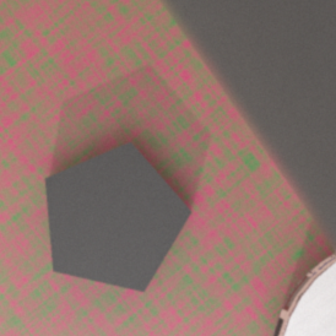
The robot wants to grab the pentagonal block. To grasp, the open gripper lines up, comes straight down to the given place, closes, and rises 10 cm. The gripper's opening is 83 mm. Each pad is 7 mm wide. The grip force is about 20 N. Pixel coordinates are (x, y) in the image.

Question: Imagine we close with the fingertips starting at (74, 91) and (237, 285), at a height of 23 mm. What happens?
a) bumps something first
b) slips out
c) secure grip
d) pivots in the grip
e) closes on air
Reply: e
